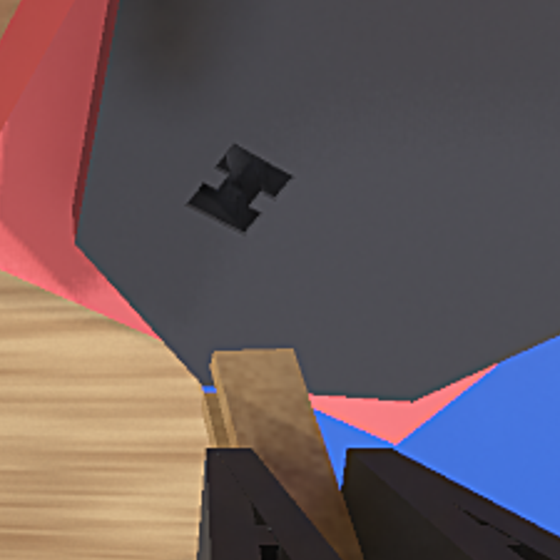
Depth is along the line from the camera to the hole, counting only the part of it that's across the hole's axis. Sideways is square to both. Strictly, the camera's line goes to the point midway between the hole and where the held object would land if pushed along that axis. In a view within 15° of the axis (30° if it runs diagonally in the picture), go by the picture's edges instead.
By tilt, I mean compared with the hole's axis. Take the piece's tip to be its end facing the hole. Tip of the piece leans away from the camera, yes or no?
No
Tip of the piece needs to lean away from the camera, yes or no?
Yes
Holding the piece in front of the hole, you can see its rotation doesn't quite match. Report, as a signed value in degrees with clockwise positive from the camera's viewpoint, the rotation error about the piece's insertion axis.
-28 degrees
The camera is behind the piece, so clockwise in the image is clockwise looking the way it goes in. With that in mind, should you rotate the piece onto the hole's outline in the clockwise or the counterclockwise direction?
Rotate it in the clockwise direction.
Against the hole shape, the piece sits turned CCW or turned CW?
CCW
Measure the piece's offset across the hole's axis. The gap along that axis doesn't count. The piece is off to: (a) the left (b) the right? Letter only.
a
